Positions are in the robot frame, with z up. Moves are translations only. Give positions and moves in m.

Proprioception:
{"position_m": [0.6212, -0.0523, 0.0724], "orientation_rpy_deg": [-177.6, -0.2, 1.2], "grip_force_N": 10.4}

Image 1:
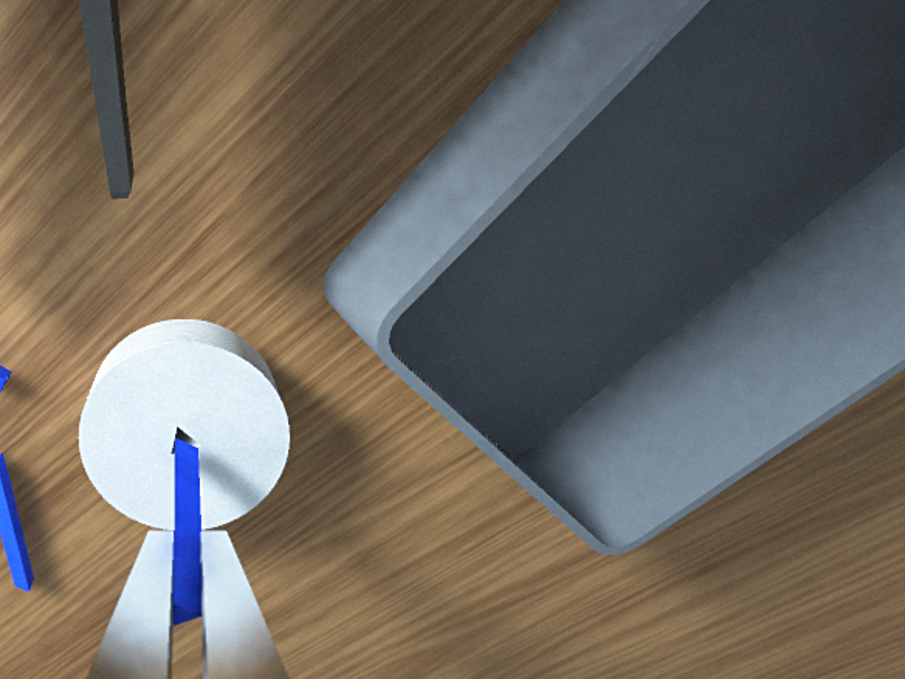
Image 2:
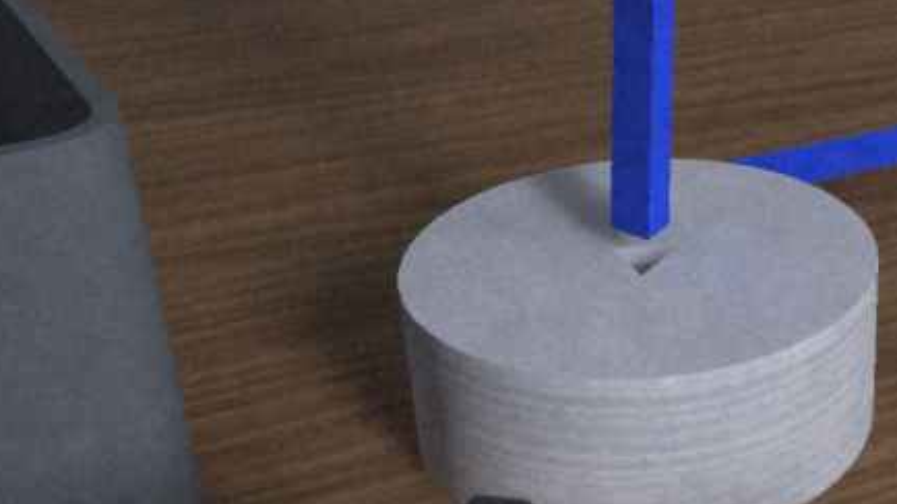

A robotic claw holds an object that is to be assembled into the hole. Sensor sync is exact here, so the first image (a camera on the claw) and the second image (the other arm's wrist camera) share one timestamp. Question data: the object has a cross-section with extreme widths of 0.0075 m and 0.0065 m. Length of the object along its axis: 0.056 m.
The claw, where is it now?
[0.6212, -0.0523, 0.0724]
